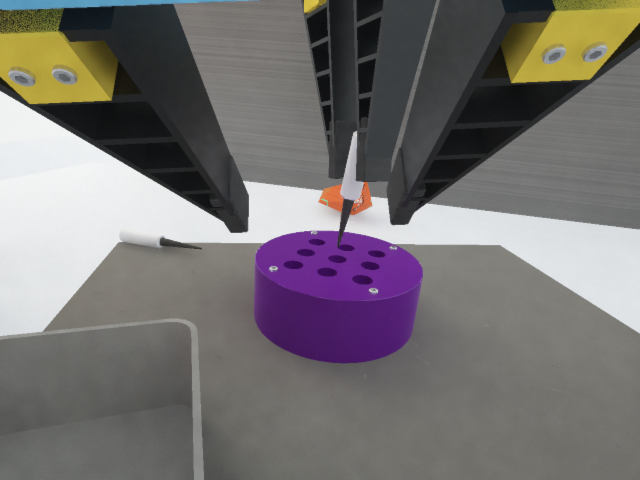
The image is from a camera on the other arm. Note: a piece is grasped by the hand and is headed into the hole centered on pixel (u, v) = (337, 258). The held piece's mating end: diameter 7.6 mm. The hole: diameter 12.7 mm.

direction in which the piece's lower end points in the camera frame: [-0.17, 0.82, 0.55]
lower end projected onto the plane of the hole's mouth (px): (337,253)
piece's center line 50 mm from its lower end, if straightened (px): (345,174)
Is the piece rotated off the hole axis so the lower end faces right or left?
left
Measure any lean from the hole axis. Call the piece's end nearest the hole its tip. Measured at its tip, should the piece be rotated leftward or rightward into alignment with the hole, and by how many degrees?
Rightward, 6°
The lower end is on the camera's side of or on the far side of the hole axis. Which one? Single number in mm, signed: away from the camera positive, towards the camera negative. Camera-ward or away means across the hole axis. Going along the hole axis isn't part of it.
9.5
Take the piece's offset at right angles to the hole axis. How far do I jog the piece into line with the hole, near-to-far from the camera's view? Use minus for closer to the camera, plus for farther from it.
-9.5 mm
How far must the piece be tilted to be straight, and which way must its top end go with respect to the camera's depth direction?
13 degrees, top end away from the camera
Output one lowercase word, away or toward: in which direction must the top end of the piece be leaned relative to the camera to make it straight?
away
